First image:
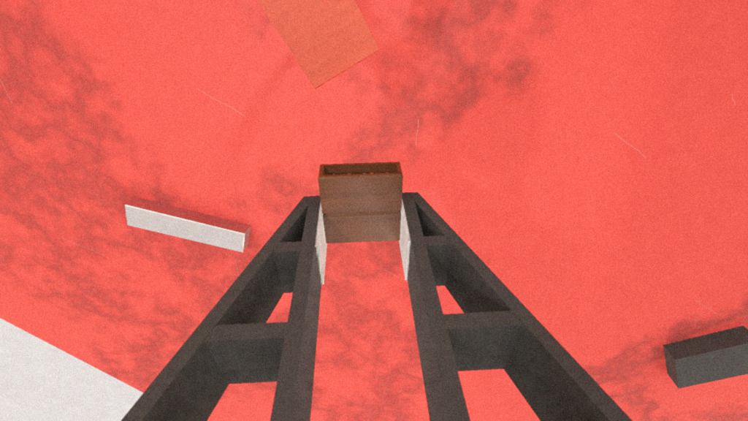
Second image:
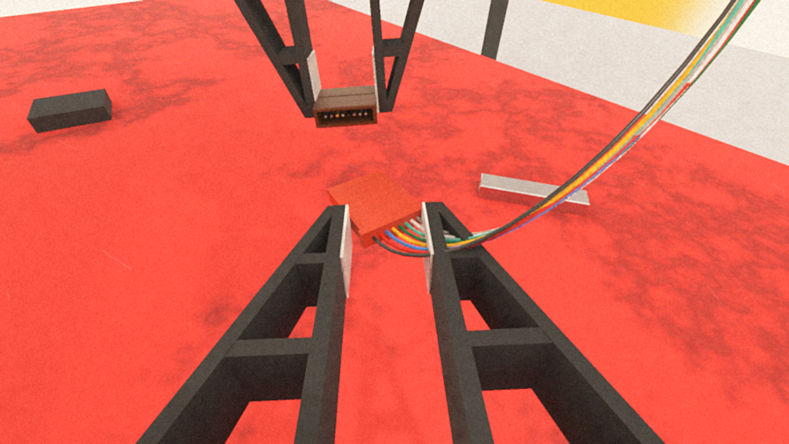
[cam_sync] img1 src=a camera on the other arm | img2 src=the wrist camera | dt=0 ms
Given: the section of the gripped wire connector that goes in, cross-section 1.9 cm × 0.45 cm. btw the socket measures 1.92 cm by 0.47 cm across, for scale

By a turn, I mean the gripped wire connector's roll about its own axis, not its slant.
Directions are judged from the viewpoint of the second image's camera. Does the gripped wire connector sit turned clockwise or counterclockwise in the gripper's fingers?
Counterclockwise
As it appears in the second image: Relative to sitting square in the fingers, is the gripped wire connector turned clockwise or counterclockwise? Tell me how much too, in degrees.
Counterclockwise, 4°
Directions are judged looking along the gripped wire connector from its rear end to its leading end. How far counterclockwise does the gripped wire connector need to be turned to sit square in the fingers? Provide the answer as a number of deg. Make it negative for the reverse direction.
-4
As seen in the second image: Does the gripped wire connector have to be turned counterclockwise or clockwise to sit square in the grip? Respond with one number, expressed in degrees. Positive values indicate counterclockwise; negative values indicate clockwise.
-4
